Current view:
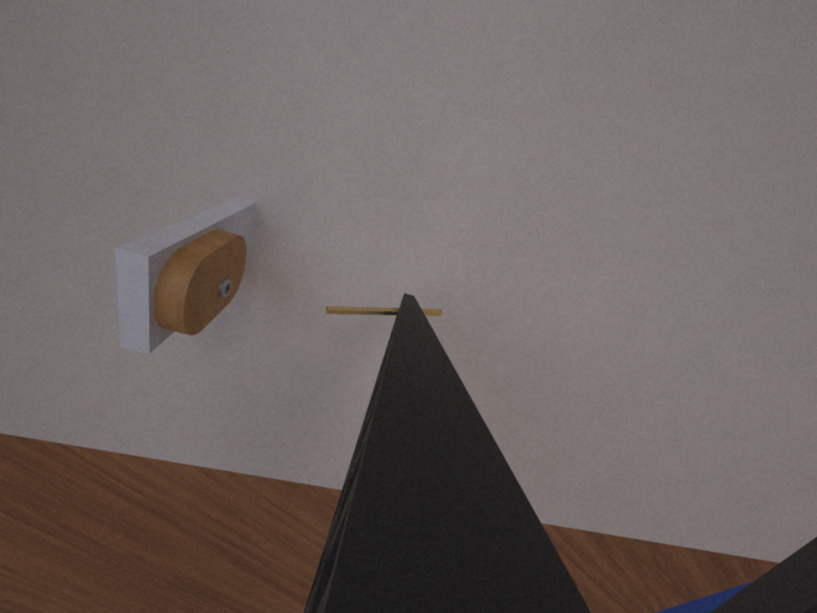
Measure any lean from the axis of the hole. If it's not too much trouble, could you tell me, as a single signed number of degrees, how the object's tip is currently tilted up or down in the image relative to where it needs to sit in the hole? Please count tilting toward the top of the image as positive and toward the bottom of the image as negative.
-14°
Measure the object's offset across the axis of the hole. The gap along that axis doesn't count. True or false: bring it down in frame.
True
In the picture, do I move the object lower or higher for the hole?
Move it lower in the picture.
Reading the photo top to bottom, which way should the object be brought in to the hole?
Toward the bottom
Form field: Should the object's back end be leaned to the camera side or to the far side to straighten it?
The back end should be leaned 9° to the camera side.
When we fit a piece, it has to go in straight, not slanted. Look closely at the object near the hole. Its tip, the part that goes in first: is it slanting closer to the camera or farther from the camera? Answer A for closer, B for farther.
A
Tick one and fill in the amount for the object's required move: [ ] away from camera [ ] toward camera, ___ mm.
Away from camera, 2.1 mm
